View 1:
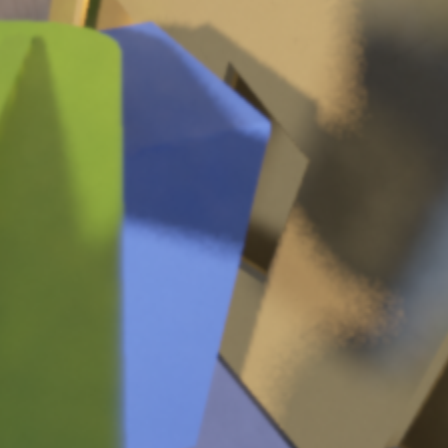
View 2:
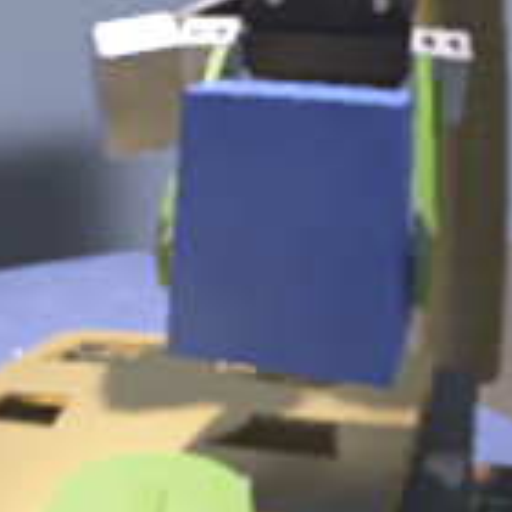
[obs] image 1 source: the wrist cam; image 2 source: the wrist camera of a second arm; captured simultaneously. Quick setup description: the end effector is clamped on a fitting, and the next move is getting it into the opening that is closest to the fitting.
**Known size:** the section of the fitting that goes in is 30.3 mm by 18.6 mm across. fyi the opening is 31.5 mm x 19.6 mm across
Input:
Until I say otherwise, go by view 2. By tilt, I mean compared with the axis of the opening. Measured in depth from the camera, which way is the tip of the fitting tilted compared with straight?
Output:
Away from the camera

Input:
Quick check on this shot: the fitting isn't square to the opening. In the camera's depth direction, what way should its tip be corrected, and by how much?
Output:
Toward the camera, 6°

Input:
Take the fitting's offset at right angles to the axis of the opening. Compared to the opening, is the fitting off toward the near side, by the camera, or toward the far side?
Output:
Toward the far side, 8.9 mm.

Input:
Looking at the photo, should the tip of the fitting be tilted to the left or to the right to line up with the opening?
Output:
To the right.

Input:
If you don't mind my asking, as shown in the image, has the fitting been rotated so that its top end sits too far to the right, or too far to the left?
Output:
Its top end sits 4° too far to the right.

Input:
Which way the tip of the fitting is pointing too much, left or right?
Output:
It points too much to the left.

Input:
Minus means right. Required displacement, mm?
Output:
2.0 mm
